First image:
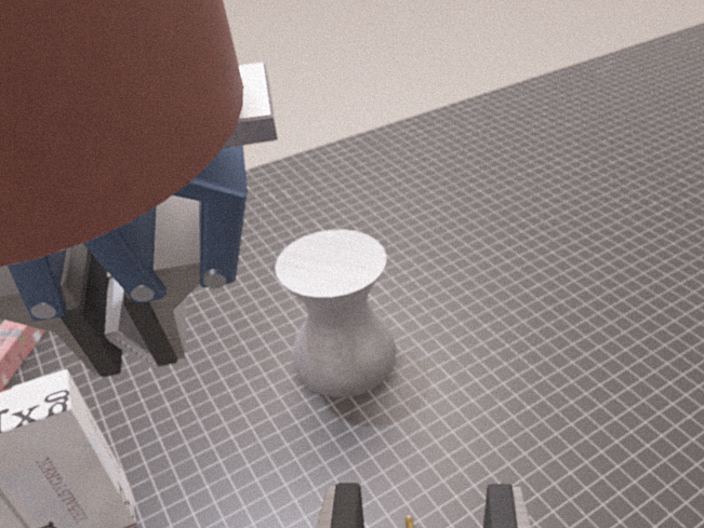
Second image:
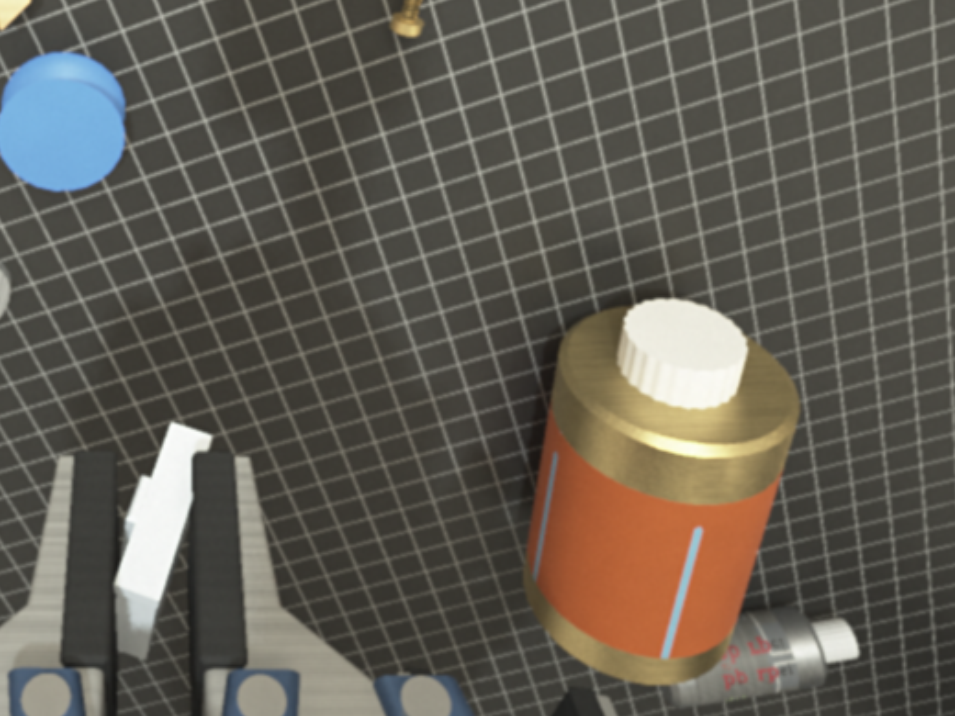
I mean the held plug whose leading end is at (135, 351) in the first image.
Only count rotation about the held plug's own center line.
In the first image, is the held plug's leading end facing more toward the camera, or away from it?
Toward

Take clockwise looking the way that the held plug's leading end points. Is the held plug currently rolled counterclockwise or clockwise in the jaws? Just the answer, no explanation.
Clockwise

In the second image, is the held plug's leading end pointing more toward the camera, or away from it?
Away

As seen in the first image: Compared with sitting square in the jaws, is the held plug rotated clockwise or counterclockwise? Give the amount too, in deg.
Counterclockwise, 18°
